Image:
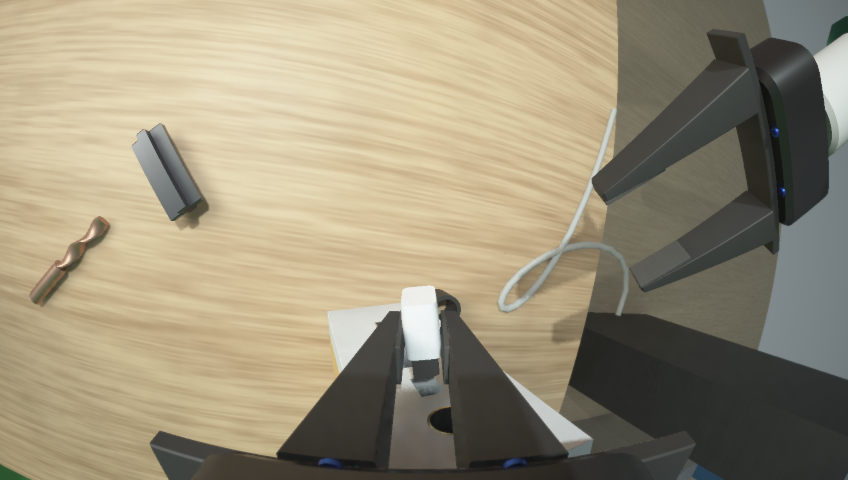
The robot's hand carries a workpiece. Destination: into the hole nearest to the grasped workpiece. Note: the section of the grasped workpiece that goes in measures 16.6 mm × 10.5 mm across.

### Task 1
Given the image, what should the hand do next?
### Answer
Swing the workpiece's tail end 4° right and 7° away from the camera, pivoting on its tip. Turn it 19° counterclockwise, as seen from its tail end. Then push it straight in.
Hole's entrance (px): (427, 385)
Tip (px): (426, 367)
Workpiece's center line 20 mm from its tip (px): (421, 326)
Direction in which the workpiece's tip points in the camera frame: [0.10, 0.96, 0.25]
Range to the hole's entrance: 15.9 cm
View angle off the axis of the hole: 60°
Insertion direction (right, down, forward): [0.04, 0.99, 0.13]
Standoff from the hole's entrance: 0.86 cm
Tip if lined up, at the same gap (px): (426, 367)
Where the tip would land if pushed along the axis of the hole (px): (427, 385)
